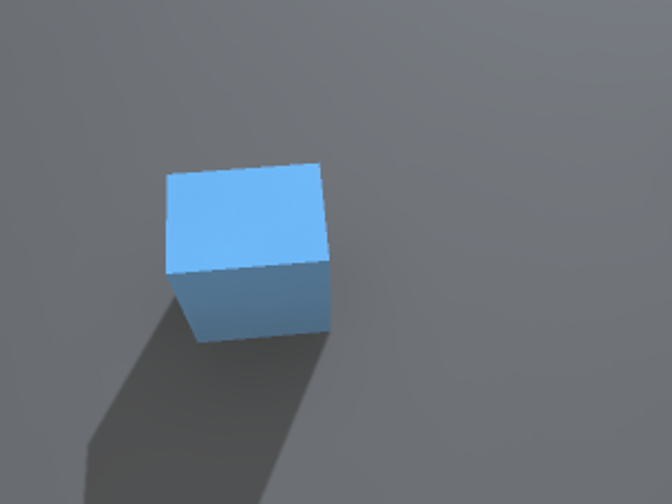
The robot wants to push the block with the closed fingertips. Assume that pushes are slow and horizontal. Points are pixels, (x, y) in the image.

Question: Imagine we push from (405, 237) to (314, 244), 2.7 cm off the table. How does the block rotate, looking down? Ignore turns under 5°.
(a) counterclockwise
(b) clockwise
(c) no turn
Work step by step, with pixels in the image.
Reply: In the image, it goes mostly left.
The center of mass is at (254, 258). Projected to the push's height, it's at (253, 249).
The push's line passes through the center of mass.
Pushing left, through the center of mass, slides it with almost no turn.
Answer: c
